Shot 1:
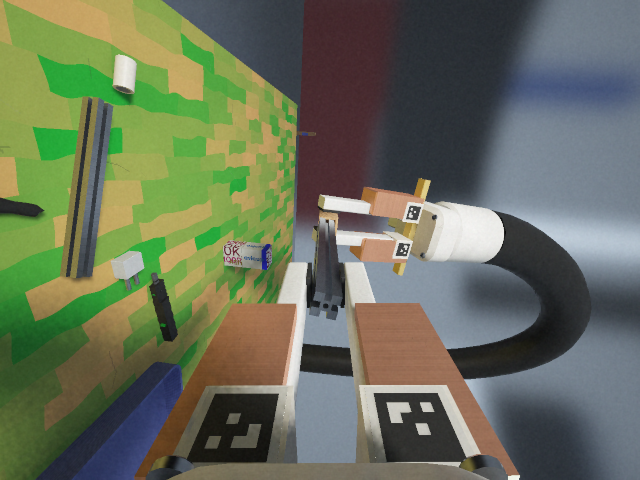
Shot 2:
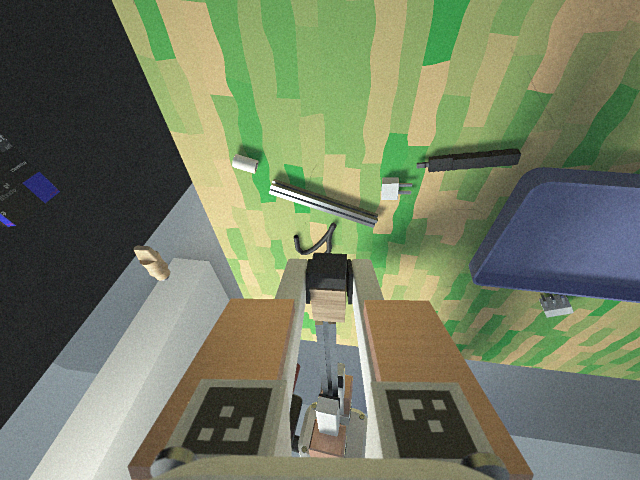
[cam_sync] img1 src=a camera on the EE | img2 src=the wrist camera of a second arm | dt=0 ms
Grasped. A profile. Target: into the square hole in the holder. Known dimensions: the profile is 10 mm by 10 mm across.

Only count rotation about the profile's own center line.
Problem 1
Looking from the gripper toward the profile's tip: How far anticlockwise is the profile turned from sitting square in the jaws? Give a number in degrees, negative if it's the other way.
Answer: -15
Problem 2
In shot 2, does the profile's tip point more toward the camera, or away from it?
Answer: Toward
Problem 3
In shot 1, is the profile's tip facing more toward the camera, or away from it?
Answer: Away
